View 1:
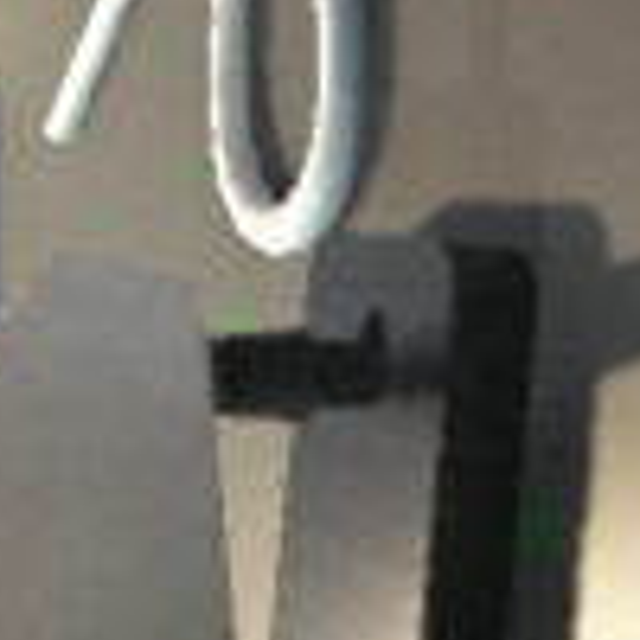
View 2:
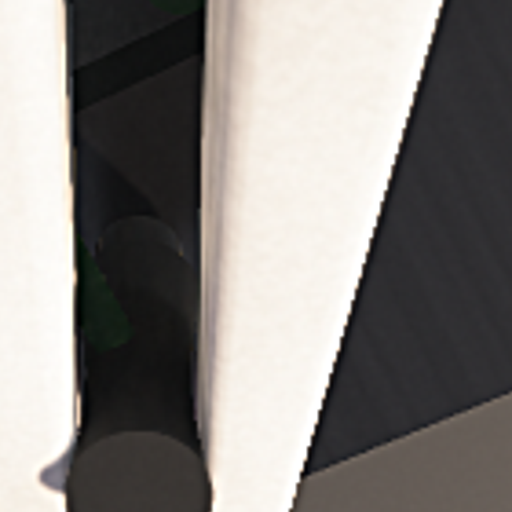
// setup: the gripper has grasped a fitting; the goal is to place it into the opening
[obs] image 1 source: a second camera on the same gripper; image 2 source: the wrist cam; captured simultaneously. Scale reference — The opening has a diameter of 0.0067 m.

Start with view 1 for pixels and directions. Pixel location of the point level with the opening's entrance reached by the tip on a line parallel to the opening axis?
(389,375)
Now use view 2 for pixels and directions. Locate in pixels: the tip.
(138,255)
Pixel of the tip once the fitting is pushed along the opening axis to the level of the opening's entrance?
(139,245)
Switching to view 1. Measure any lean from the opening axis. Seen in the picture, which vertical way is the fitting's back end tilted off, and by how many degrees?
Down, 5°
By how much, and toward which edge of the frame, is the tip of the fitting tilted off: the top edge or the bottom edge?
5° toward the top edge
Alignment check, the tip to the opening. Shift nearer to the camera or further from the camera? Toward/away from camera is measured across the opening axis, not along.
further
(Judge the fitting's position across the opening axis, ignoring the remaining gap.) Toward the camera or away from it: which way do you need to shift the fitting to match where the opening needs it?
Away
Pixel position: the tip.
(373,374)
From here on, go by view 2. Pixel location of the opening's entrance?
(137,311)
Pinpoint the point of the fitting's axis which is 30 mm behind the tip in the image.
(138,453)
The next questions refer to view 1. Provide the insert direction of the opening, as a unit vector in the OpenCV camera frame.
[0.93, 0.12, 0.34]
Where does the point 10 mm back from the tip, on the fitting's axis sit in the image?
(272,375)
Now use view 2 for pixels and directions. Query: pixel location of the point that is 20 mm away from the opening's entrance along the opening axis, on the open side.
(124,461)
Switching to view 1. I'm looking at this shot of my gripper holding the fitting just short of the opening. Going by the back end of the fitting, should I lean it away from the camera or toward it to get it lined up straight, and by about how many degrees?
Away from the camera, 3°
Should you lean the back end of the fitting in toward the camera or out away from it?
away
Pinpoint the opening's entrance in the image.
(372,341)
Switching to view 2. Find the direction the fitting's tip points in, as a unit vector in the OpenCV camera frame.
[0.00, -0.46, 0.89]
